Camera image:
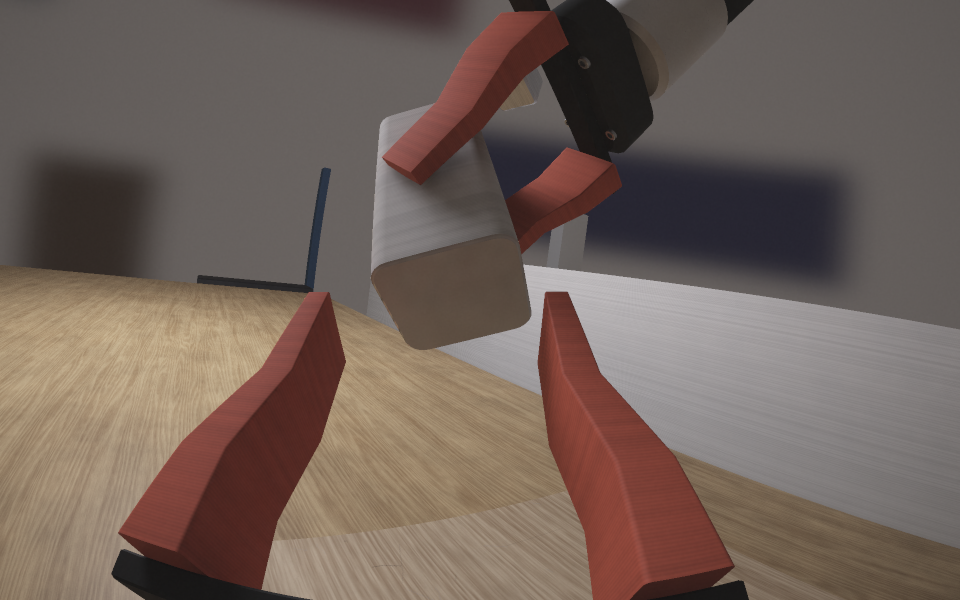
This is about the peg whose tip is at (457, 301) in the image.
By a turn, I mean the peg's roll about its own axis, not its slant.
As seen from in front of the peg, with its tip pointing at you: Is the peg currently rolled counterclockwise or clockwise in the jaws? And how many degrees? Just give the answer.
16° clockwise

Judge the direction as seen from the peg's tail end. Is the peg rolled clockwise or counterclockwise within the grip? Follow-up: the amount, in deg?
16° counterclockwise
